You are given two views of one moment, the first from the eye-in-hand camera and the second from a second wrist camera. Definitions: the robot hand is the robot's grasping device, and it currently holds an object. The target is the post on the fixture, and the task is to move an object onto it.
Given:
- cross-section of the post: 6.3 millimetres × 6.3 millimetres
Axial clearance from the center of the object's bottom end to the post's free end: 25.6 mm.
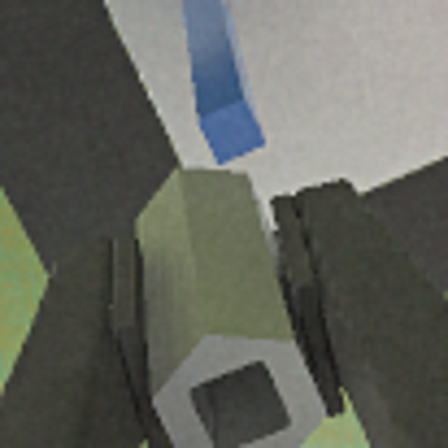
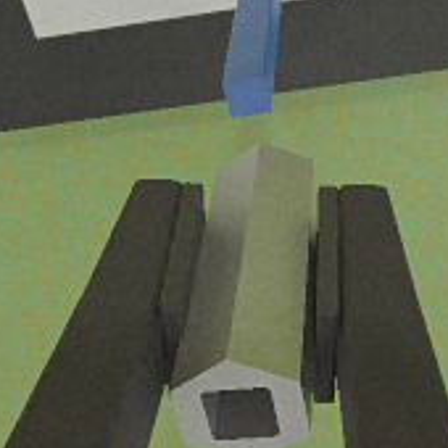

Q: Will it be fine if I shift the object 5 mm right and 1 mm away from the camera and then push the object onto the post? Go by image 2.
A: Not yet. That move goes the wrong way. Shift the object 5 mm left and 1 mm away from the camera. Then slide it straight on.
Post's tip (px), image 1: [231, 132]
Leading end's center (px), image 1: [204, 224]
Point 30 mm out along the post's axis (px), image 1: [249, 219]
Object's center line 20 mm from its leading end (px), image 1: [220, 303]
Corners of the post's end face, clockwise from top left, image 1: [196, 120], [245, 98], [266, 144], [218, 166]
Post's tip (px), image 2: [246, 97]
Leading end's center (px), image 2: [270, 188]
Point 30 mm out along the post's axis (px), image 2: [231, 213]
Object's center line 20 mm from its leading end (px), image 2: [257, 284]
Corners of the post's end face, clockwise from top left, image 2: [221, 81], [263, 75], [271, 112], [230, 118]
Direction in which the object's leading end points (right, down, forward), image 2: [0.03, -0.60, 0.80]
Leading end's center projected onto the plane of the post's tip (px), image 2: [278, 92]
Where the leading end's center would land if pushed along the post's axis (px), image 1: [195, 149]

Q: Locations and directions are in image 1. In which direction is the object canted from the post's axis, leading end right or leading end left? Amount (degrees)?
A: 1° left

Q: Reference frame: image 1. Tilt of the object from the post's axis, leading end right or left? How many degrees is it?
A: 1° left
